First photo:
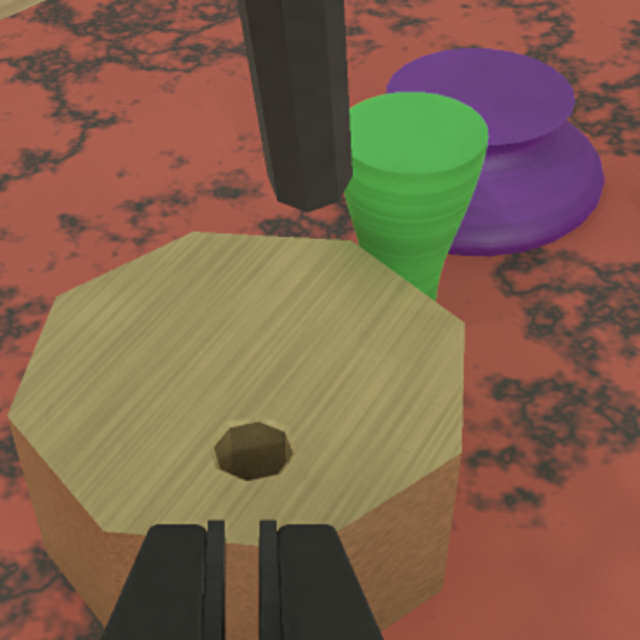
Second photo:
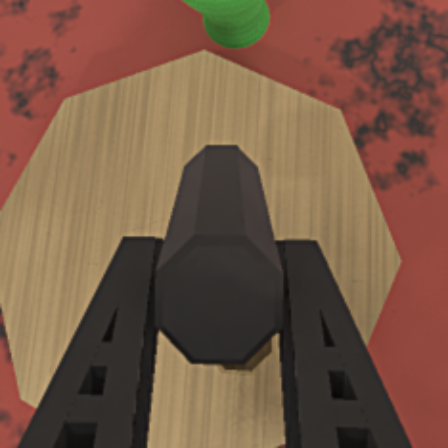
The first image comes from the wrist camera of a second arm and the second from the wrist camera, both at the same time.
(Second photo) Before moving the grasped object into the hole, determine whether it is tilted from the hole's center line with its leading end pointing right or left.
left

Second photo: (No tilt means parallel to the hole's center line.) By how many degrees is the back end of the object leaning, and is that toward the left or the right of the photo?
6°, toward the right.

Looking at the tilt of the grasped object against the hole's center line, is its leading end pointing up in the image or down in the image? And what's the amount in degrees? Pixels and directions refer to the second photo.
up, 21°

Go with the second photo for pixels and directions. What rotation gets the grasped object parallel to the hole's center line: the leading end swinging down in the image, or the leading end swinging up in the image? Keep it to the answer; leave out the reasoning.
down

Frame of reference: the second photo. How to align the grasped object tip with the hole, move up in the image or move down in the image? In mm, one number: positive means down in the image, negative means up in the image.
25

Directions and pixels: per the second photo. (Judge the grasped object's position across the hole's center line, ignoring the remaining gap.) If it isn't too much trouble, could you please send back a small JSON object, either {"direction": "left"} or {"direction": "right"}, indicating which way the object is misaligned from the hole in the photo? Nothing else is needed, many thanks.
{"direction": "right"}

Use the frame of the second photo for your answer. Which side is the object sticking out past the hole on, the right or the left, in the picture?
right

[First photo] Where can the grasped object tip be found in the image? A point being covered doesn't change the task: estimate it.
(310, 178)

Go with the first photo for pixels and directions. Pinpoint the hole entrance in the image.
(253, 447)

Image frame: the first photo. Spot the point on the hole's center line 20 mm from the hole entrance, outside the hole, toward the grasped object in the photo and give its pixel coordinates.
(248, 374)

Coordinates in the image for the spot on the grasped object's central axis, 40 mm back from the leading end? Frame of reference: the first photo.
(293, 25)

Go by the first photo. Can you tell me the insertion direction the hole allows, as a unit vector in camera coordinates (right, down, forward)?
[0.05, 0.69, 0.72]

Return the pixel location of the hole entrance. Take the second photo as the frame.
(239, 335)

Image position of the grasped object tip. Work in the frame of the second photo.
(220, 181)

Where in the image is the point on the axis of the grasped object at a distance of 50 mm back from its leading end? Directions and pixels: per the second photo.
(219, 244)

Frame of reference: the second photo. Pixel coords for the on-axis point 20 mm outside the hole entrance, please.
(230, 329)

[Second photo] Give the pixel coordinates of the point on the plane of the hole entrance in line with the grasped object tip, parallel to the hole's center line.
(242, 221)

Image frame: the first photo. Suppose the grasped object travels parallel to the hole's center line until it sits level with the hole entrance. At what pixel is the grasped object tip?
(310, 368)

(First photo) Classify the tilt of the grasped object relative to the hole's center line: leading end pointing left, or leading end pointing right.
right

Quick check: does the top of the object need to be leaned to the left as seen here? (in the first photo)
No.

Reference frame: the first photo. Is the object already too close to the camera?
No
